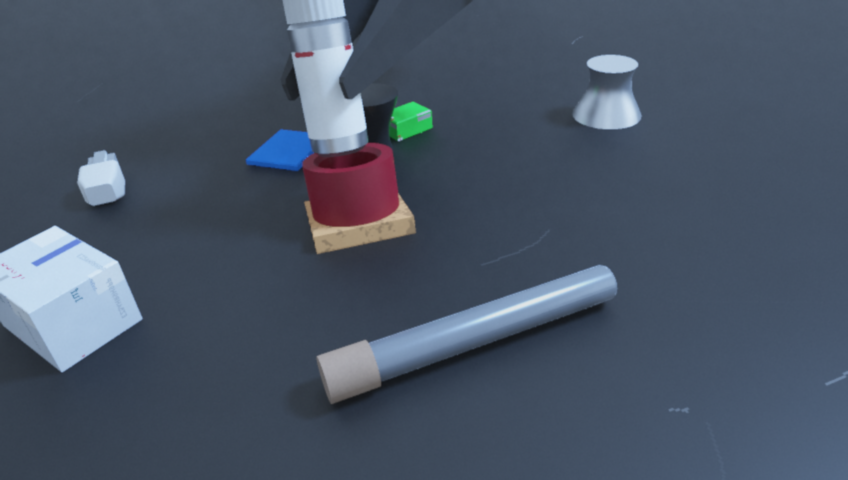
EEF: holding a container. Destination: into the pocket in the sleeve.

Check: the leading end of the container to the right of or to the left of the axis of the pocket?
Left

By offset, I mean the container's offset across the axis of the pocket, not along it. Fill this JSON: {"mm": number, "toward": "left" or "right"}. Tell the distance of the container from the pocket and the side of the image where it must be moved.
{"mm": 2.2, "toward": "right"}

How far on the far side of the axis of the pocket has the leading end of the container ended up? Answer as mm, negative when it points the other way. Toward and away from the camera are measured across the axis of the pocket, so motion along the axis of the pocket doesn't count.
-1.5

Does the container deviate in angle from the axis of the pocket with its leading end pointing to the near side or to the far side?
Near side
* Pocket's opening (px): (347, 156)
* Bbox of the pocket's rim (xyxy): [317, 147, 376, 167]
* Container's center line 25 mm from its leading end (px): (329, 86)
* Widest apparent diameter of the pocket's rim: 60 px
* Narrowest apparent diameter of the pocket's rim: 18 px
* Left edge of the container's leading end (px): (317, 154)
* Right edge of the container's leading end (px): (363, 146)
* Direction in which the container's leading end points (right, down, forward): [0.13, 0.92, 0.37]
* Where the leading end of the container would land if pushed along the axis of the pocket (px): (342, 158)
